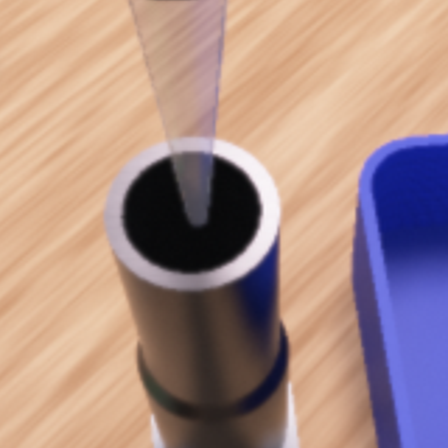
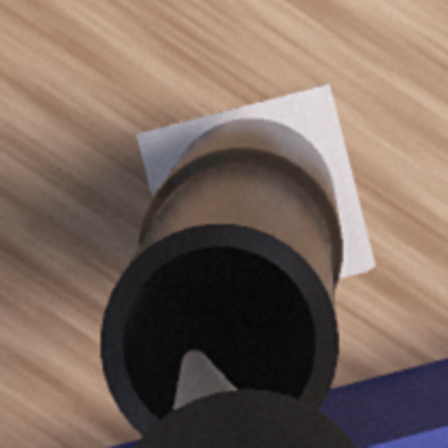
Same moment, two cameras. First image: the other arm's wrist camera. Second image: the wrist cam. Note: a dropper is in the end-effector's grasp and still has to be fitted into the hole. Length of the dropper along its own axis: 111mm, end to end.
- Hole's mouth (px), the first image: [192, 210]
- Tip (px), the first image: [197, 218]
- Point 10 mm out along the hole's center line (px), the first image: [186, 171]
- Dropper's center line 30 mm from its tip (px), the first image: [183, 50]
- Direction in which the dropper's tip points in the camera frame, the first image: [-0.08, 0.56, 0.83]
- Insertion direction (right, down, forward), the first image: [-0.08, 0.44, 0.90]
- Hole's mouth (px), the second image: [219, 343]
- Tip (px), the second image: [194, 362]
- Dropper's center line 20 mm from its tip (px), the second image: [211, 421]
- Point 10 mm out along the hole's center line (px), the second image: [213, 370]
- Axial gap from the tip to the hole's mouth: 0.0023 m
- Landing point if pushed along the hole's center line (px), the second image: [196, 356]
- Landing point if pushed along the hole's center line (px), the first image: [199, 226]

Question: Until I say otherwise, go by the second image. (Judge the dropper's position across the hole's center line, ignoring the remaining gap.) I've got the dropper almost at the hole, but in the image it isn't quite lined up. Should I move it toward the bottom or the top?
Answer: top

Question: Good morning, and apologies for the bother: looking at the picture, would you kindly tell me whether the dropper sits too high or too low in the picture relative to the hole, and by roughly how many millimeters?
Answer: Too low, by 1.2 mm

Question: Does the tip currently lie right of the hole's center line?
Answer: No

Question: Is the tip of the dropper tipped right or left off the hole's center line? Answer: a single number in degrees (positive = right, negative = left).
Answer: -8
